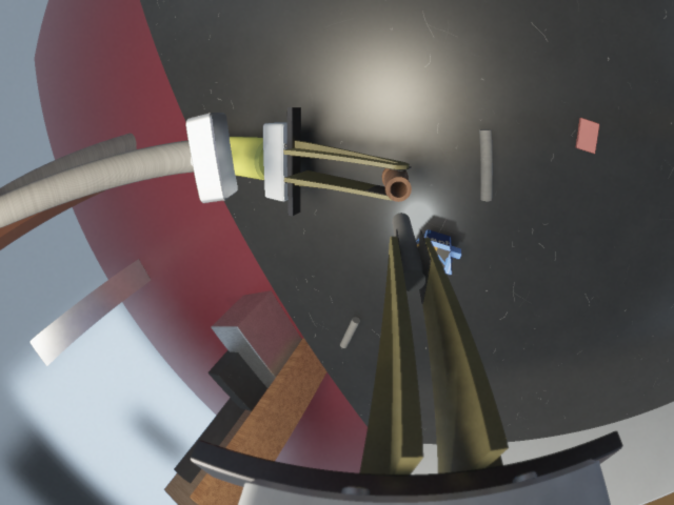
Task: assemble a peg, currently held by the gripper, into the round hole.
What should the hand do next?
Shift the peg 3 mm right and 11 mm towards the camera. Then guide it straight in.
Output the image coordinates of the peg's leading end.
[401, 221]
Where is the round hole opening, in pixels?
[398, 189]
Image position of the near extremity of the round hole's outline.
[396, 181]
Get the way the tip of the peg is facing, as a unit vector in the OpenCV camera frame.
[0.13, -0.48, 0.87]
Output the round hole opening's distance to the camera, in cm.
19.7 cm
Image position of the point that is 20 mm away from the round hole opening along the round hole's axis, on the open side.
[401, 199]
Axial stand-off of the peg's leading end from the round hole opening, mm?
29 mm
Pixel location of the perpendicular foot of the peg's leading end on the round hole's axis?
[402, 204]
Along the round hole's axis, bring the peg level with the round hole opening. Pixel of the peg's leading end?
[397, 204]
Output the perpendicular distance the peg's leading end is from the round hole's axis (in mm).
11
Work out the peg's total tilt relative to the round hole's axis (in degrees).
2
